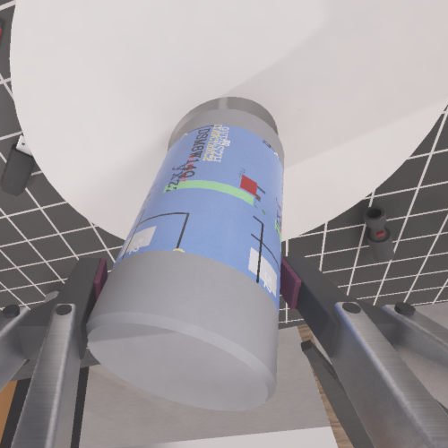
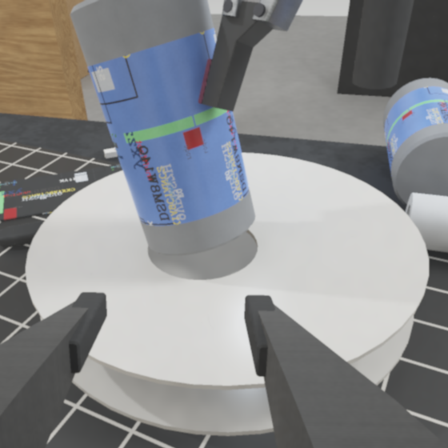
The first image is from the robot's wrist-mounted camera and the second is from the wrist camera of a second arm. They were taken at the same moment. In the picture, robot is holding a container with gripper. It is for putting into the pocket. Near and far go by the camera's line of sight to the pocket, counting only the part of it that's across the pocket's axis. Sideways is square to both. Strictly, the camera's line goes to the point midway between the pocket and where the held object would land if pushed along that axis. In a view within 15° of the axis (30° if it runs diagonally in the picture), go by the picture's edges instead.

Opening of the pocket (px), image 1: [221, 149]
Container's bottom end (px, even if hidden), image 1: [224, 160]
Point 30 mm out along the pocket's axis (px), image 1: [231, 183]
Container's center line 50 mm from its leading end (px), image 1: [208, 223]
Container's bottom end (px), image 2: [201, 231]
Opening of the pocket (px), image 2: [202, 245]
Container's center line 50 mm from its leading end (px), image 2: [176, 140]
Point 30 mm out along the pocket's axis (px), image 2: [200, 197]
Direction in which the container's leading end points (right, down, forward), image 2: [0.26, 0.85, 0.45]
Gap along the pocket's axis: 9.7 mm
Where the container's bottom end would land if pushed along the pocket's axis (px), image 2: [202, 246]
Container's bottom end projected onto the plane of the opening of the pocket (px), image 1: [222, 150]
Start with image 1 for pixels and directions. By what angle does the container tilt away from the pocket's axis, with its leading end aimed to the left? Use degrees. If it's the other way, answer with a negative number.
-16
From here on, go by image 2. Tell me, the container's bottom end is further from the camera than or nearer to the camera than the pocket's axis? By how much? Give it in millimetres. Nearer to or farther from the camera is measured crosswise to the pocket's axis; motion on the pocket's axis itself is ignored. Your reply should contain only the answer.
Nearer, 0.3 mm
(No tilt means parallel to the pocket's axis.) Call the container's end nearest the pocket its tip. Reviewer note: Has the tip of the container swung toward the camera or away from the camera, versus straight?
The tip has swung 12° toward the camera.
